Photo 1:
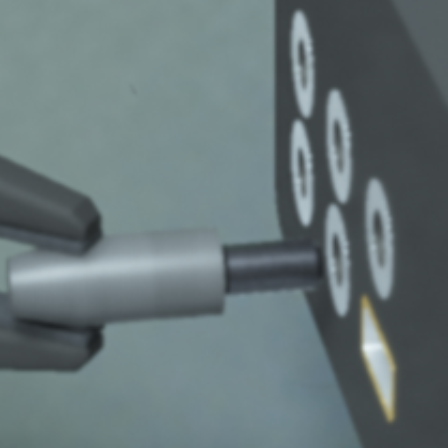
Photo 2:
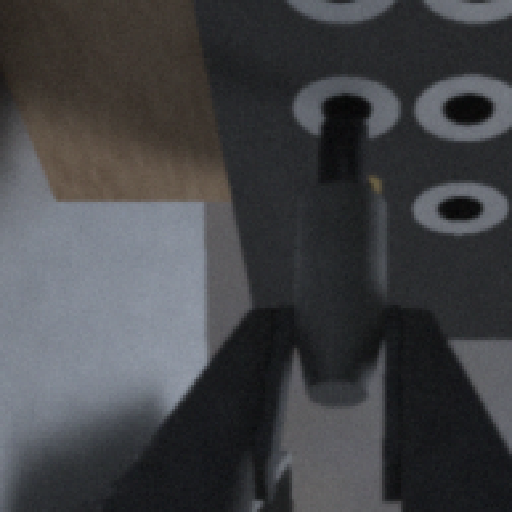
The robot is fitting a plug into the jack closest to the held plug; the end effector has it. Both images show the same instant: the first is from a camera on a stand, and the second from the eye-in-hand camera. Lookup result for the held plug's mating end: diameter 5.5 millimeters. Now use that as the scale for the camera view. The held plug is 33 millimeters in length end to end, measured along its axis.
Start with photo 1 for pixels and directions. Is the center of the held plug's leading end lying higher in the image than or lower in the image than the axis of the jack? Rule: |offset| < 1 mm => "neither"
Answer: neither
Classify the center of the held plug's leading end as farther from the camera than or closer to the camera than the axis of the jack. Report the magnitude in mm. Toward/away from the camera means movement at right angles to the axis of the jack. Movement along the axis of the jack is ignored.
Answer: Farther, 0.1 mm
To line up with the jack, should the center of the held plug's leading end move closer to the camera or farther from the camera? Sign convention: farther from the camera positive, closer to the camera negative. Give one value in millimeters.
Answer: -0.1
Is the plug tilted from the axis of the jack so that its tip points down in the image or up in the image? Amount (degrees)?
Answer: 0°
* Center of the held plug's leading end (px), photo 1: [320, 262]
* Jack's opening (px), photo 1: [337, 259]
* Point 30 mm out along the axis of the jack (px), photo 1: [57, 282]
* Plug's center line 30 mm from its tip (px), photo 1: [39, 284]
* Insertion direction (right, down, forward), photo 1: [0.99, -0.06, 0.11]
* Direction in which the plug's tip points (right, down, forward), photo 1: [0.99, -0.06, 0.11]
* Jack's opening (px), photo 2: [346, 109]
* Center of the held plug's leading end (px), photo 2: [344, 123]
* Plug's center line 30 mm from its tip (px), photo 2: [338, 365]
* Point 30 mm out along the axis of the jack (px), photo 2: [340, 349]
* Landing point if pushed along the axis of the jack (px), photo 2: [344, 109]
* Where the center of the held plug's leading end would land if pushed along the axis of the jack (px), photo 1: [337, 261]
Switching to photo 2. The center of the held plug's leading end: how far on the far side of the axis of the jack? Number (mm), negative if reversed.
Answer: 0.0
